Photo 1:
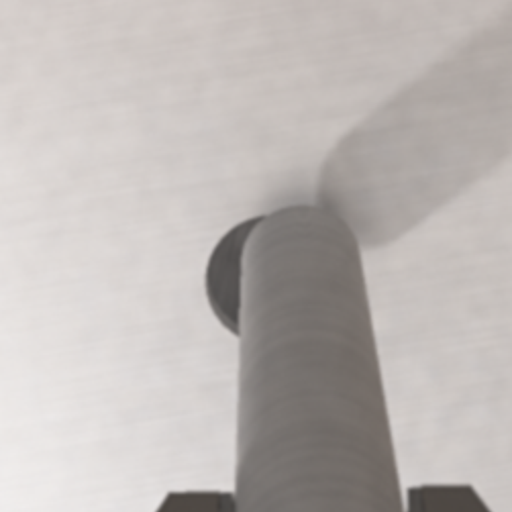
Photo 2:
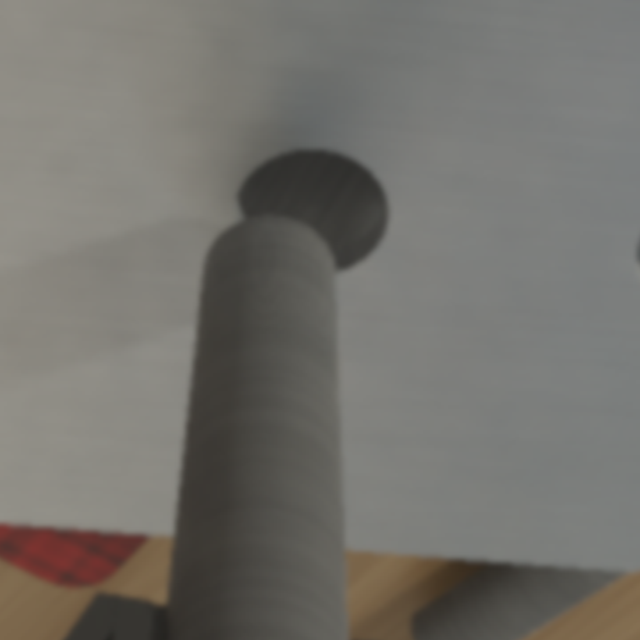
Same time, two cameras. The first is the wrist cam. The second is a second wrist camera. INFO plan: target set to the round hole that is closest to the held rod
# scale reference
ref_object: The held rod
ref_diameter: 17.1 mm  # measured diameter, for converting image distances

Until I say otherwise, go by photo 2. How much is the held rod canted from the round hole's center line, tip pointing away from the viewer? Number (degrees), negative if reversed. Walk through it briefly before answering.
If it were straight, the held rod would be seen about 37° from end-on
It's seen about 30° from end-on
Its back end leans 37 - 30 = 7° toward the viewer, so its tip points away from the viewer
=> 7
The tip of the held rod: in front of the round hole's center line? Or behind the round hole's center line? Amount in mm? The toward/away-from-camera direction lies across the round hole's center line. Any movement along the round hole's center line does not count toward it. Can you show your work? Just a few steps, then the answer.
Photo 2: tip at x=269, y=274, round hole at x=311, y=214
Photo 1: tip at x=301, y=261, round hole at x=273, y=280
Let g be the gap along the axis, d the offset away from photo 2's camera, and s the offset to the right in photo 2
s ≈ -5.3 mm
In photo 2 it looks 7.8 mm out along the axis: 0.57 g + 0.82 d + 0.02 s = 7.8
In photo 1 it looks -3.0 mm out along the axis: 0.27 g - 0.92 d + 0.28 s = -3.0
Solving: g = 8.1 mm, d = 4.0 mm
=> behind, 4.0 mm
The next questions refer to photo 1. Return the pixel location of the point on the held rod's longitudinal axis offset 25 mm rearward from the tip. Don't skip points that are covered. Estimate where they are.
x=306, y=334
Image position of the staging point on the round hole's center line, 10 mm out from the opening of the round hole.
x=272, y=299
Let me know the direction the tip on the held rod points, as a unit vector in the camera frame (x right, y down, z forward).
[-0.10, -0.28, 0.95]
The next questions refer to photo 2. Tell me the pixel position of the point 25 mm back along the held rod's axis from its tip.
x=265, y=383
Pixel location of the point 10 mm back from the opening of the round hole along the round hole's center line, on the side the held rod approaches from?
x=311, y=259
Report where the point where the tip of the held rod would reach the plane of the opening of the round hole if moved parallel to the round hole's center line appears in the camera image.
x=271, y=238
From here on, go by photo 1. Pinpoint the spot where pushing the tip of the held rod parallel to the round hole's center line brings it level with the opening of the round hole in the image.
x=301, y=247
